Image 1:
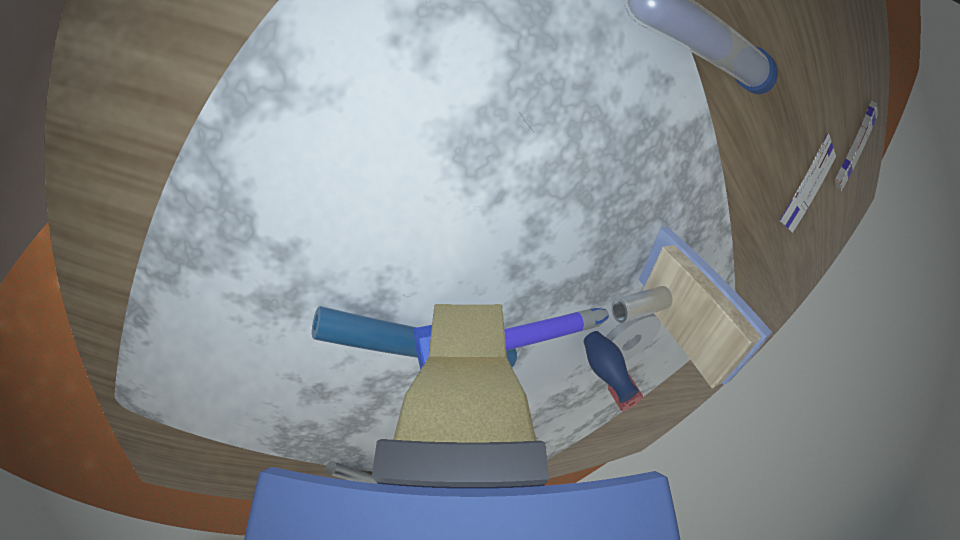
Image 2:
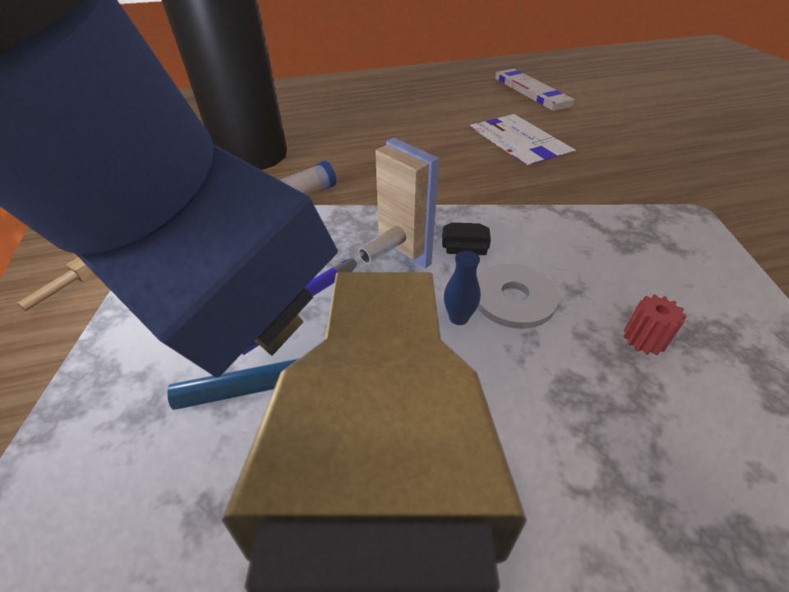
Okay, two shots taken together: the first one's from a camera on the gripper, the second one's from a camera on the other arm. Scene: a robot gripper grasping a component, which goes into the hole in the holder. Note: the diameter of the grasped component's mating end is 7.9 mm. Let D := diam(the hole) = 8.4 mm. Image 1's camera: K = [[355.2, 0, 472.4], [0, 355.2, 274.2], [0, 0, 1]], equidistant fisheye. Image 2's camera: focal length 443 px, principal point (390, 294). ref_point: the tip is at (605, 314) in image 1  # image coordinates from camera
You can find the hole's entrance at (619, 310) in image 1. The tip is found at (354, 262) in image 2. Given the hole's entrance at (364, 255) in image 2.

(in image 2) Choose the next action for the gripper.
It's lined up and straight, so slide it straight in.
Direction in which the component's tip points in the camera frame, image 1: [0.95, -0.16, 0.27]
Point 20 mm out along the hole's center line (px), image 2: (337, 272)
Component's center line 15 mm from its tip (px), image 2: (333, 275)
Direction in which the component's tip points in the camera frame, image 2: [0.71, -0.50, 0.49]
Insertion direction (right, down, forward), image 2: [0.71, -0.50, 0.49]
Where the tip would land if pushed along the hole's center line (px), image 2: (364, 255)
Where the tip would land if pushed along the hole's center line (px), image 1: (619, 310)
